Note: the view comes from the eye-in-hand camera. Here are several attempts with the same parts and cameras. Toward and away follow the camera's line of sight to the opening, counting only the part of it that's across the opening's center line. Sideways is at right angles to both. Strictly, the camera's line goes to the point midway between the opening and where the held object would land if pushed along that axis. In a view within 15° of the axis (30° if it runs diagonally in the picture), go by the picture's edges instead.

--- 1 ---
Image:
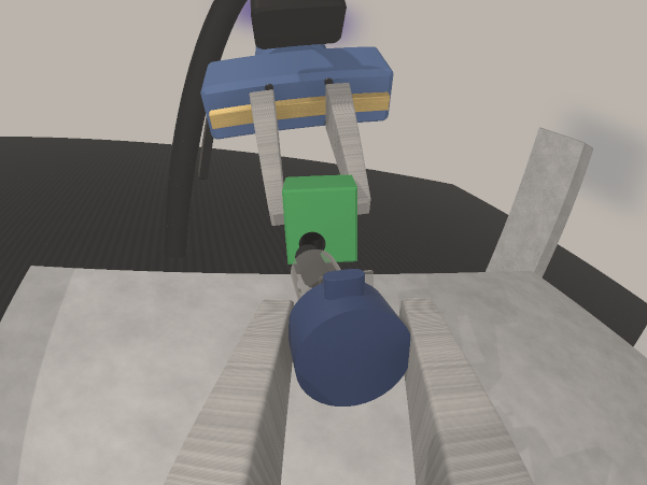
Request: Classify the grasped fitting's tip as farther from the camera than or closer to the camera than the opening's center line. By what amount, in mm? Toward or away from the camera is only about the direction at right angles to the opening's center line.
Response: Closer, 3.3 mm
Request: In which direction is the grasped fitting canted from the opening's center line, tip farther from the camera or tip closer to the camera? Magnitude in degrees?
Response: Farther, 6 degrees
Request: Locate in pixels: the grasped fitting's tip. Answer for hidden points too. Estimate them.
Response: [307, 255]
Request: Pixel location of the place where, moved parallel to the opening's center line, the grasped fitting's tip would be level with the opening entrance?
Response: [307, 236]
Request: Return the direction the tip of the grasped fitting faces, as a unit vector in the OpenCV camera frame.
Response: [-0.24, -0.29, 0.92]

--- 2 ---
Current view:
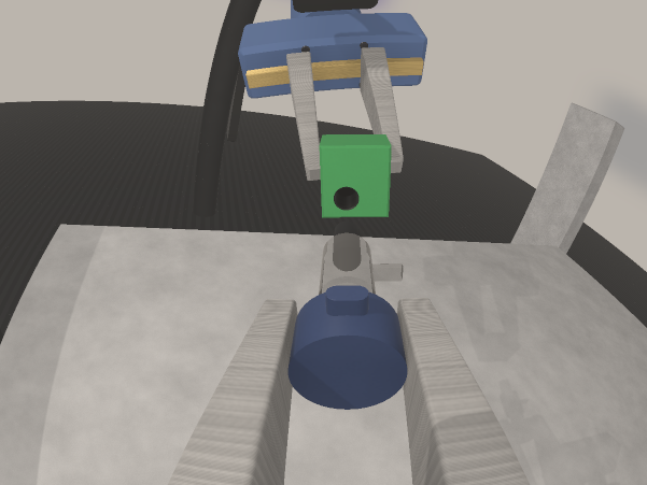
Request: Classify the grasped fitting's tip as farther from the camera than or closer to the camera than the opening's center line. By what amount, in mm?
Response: 0.0 mm
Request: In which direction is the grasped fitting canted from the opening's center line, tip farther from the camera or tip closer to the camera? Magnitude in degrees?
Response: 0 degrees
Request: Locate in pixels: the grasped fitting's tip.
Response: [346, 231]
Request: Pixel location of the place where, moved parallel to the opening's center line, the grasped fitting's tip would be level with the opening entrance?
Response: [346, 198]
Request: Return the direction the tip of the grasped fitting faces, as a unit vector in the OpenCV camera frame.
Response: [0.00, -0.48, 0.88]

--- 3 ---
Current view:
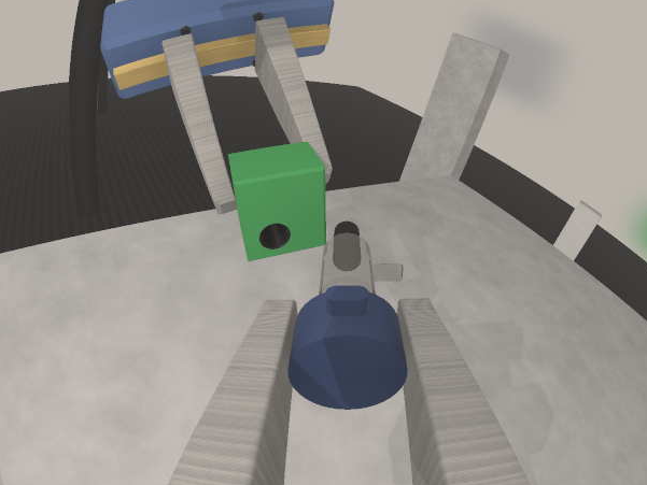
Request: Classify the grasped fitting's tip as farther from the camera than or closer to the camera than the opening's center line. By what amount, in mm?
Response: Farther, 8.3 mm
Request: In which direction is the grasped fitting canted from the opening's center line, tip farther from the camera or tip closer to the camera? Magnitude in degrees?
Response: Farther, 16 degrees
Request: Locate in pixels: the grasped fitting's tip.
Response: [346, 231]
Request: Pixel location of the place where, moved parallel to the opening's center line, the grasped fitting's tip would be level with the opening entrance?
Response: [343, 225]
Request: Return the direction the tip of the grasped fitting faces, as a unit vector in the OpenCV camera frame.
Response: [0.00, -0.48, 0.88]

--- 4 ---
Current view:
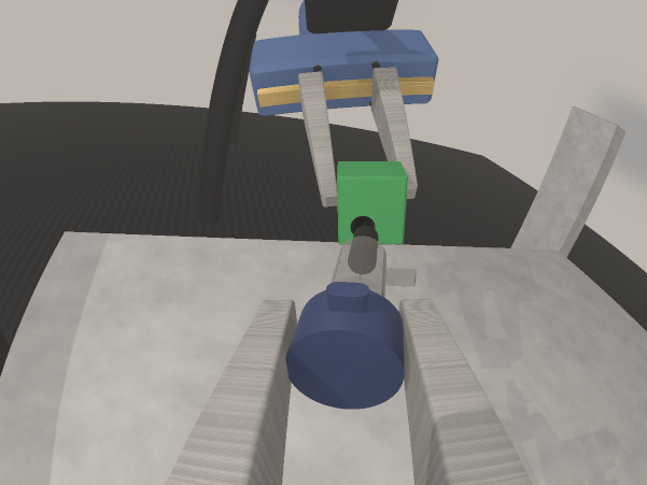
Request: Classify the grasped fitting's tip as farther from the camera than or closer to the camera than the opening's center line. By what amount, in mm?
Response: Closer, 10.2 mm
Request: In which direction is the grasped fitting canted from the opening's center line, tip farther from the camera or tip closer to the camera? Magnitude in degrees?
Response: Farther, 3 degrees
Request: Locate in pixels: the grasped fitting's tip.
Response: [366, 236]
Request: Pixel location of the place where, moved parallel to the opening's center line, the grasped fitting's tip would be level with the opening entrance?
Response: [362, 204]
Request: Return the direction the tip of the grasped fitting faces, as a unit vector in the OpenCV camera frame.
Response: [0.12, -0.45, 0.89]

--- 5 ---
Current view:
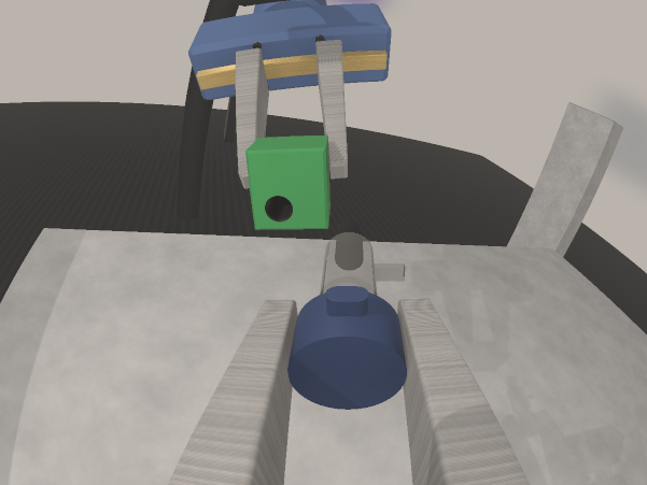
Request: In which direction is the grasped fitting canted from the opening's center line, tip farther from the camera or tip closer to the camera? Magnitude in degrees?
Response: Closer, 1 degree
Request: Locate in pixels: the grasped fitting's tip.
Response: [349, 230]
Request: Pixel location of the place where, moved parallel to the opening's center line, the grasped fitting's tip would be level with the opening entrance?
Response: [349, 216]
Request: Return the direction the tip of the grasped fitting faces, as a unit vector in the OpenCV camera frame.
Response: [0.02, -0.49, 0.87]

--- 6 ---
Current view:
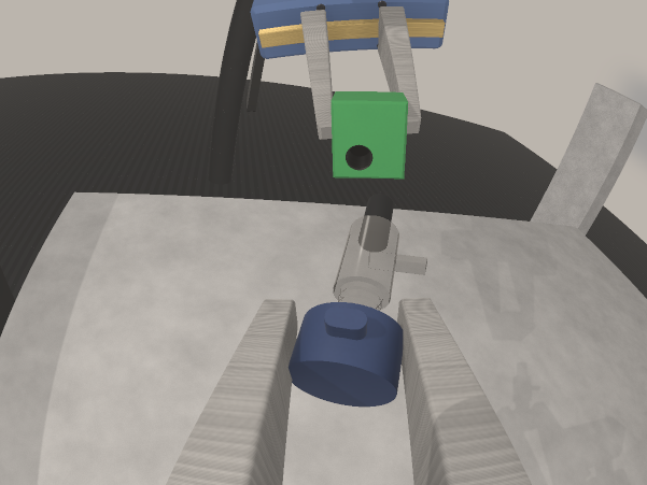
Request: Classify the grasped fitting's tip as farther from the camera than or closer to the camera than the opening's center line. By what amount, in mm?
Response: Farther, 5.0 mm
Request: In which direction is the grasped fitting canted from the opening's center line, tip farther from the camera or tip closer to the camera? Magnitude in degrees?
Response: Closer, 11 degrees
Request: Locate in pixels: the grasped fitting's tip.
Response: [380, 203]
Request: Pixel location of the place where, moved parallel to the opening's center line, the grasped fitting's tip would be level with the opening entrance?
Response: [378, 169]
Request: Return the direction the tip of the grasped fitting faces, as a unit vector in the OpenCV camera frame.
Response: [0.20, -0.69, 0.70]

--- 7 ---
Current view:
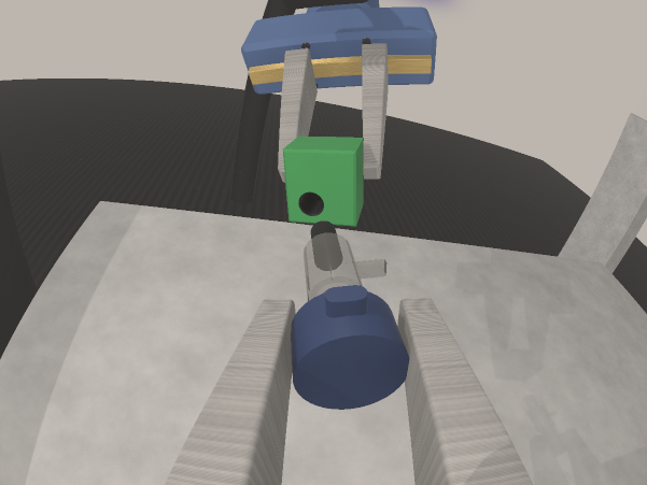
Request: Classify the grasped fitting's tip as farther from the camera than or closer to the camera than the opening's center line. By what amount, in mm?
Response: Closer, 5.3 mm
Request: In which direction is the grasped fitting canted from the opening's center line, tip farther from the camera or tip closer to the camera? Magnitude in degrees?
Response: Farther, 9 degrees
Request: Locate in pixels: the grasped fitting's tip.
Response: [323, 231]
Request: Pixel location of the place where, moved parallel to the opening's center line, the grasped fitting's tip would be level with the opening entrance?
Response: [336, 204]
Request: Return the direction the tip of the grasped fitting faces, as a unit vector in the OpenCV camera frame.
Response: [-0.14, -0.49, 0.86]

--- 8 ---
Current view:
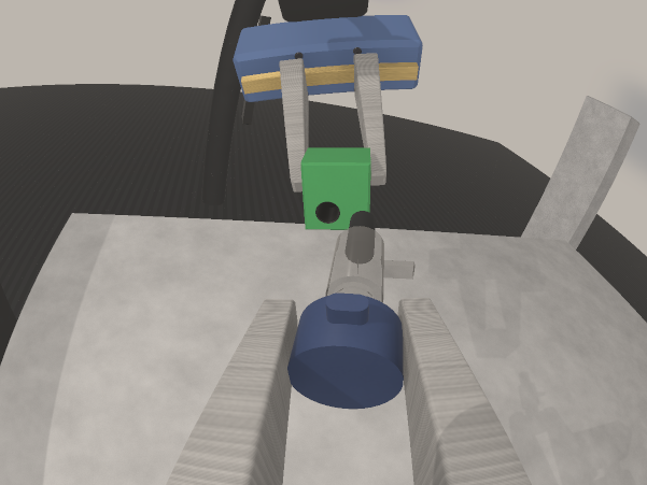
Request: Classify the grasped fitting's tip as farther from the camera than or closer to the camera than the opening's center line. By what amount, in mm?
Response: Closer, 14.3 mm
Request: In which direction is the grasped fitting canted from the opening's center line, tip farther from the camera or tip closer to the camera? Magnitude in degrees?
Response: Closer, 3 degrees
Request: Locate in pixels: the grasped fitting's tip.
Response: [362, 221]
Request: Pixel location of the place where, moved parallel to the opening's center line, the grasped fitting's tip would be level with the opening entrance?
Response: [363, 185]
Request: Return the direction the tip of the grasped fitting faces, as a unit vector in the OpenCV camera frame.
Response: [0.10, -0.56, 0.82]
